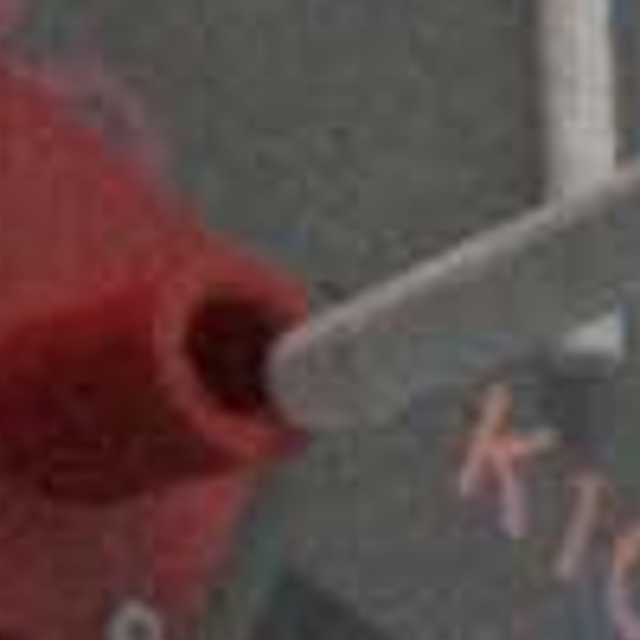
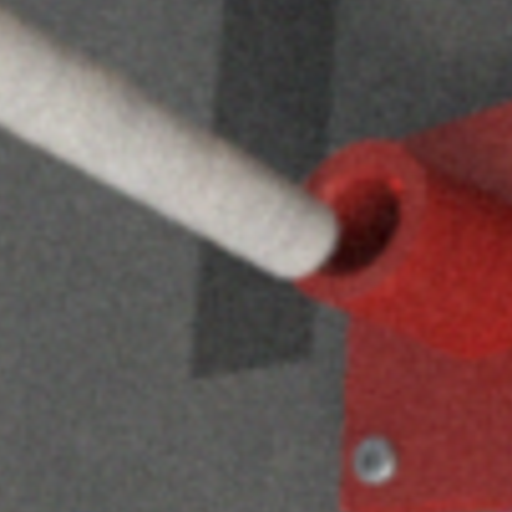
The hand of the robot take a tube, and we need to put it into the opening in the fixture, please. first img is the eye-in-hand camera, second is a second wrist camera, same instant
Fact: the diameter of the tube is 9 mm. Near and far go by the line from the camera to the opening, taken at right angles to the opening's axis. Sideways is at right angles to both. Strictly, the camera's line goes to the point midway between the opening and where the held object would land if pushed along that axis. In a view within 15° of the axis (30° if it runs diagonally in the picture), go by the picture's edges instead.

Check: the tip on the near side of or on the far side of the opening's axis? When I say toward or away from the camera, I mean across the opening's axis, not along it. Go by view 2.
Far side
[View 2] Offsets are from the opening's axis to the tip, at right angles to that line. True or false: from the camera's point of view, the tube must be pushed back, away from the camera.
False
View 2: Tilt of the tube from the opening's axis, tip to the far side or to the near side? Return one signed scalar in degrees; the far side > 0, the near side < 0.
6.3
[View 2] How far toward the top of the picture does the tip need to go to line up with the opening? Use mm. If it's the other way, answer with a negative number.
3.8
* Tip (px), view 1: [318, 381]
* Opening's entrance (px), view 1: [250, 356]
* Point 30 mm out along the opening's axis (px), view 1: [522, 274]
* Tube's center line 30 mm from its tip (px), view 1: [554, 272]
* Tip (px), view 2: [297, 236]
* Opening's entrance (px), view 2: [351, 221]
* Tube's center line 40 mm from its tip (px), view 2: [53, 95]
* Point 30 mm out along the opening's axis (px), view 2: [146, 126]
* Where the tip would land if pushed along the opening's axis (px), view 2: [308, 241]
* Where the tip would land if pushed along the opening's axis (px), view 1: [303, 386]
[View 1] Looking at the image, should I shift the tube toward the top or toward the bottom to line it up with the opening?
Shift it toward the top of the image.
